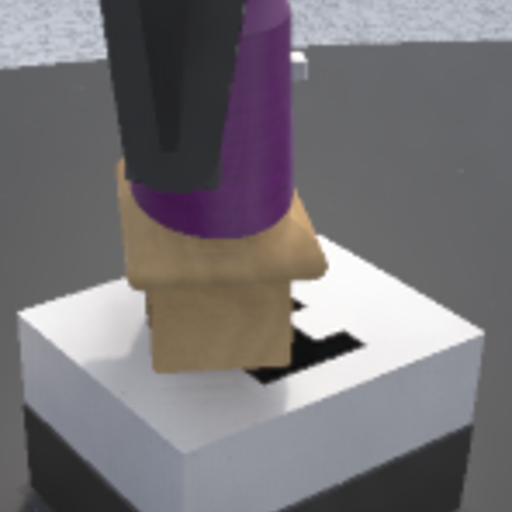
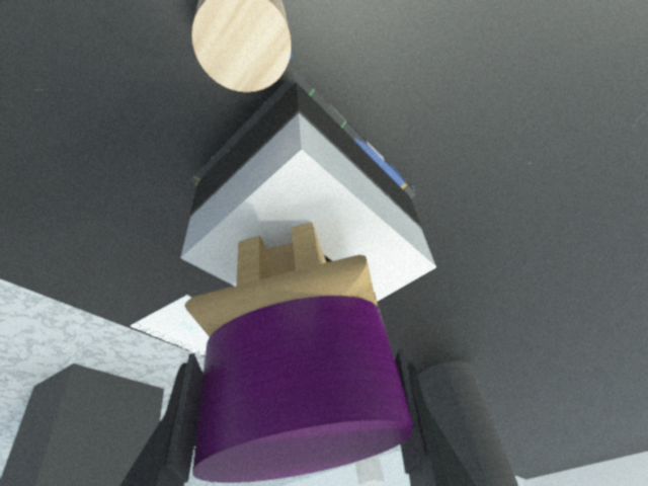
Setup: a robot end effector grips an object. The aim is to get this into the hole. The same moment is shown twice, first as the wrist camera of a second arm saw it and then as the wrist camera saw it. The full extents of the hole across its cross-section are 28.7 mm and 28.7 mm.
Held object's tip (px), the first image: (215, 339)
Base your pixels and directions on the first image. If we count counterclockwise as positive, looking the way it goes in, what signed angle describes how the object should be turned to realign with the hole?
30°
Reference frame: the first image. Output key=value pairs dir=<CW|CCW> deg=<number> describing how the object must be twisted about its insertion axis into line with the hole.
dir=CCW deg=30
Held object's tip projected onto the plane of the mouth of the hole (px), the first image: (215, 344)
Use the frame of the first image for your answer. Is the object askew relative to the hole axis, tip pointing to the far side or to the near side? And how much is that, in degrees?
3° to the near side
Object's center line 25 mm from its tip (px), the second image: (290, 306)
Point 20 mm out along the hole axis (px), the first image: (279, 253)
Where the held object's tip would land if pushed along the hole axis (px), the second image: (286, 253)
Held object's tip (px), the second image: (286, 255)
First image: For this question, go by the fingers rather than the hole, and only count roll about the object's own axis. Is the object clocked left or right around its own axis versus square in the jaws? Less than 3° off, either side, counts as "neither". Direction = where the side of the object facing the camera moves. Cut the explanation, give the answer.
Right
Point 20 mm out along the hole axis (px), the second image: (303, 313)
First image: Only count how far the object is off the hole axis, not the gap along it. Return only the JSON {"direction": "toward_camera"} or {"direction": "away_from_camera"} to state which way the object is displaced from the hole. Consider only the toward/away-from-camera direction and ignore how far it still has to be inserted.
{"direction": "toward_camera"}
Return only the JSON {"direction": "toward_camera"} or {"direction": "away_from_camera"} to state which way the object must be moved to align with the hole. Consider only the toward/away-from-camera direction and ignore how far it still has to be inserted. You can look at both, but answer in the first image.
{"direction": "away_from_camera"}
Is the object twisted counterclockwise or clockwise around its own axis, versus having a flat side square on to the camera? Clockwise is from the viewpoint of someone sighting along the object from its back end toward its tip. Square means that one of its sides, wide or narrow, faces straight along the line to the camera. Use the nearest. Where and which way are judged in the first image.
Counterclockwise
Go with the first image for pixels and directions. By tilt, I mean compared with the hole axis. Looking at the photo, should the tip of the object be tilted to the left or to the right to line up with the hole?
To the left.
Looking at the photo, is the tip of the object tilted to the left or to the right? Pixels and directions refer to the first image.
To the right.
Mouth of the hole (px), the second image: (301, 273)
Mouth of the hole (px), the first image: (276, 336)
